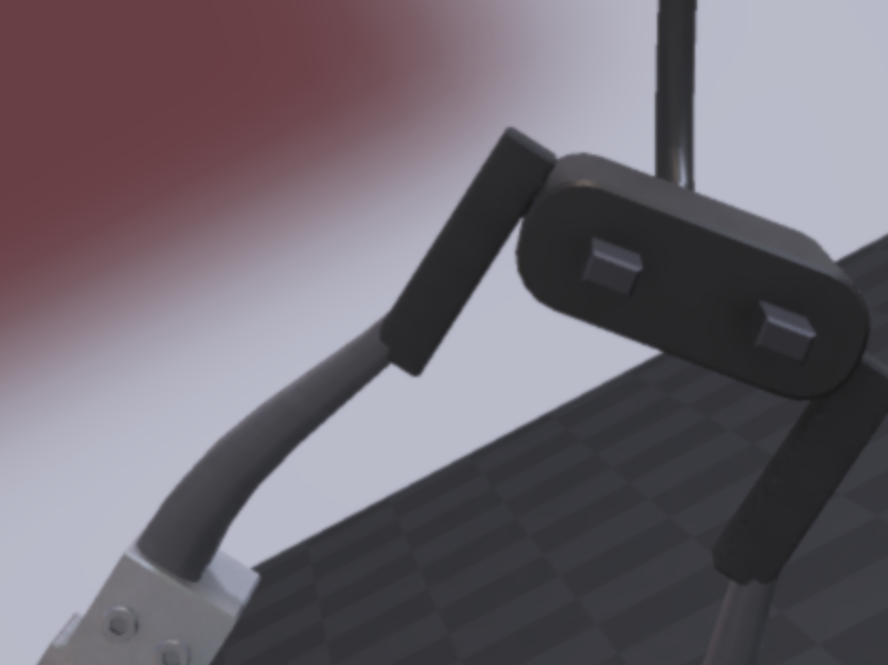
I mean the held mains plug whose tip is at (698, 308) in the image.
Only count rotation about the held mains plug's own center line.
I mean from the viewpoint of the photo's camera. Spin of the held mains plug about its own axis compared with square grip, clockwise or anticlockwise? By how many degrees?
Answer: Anticlockwise, 12°
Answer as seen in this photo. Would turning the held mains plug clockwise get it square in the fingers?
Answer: Yes
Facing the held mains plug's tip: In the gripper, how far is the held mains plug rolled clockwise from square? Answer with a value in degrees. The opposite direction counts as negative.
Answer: -12
